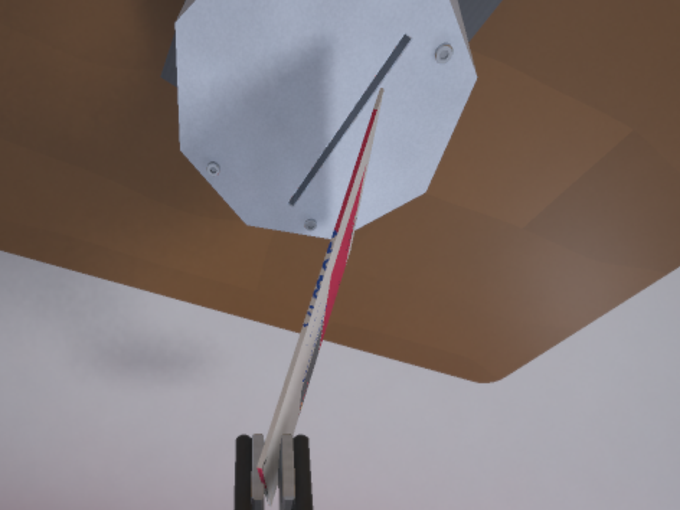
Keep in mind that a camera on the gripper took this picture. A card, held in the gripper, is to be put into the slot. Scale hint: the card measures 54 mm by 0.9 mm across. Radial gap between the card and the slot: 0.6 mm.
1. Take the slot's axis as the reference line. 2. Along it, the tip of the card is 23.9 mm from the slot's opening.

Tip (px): (362, 184)
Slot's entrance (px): (340, 134)
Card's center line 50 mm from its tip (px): (310, 348)
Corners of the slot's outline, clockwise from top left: (403, 35), (410, 40), (293, 205), (288, 202)
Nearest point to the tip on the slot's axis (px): (338, 182)
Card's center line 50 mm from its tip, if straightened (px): (362, 325)
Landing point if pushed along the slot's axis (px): (362, 135)
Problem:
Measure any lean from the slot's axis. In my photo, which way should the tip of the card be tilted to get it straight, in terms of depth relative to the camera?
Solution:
Away from the camera
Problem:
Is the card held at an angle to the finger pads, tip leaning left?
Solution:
No
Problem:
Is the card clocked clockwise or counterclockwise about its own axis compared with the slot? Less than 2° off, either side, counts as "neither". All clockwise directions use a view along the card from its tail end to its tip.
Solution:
Counterclockwise
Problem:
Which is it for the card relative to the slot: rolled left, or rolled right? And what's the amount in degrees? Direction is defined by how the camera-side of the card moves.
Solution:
Left, 29°
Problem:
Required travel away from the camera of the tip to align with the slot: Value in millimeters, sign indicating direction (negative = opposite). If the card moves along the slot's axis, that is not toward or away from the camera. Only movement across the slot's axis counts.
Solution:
-1
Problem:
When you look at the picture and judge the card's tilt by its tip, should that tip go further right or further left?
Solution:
The tip should go further left.
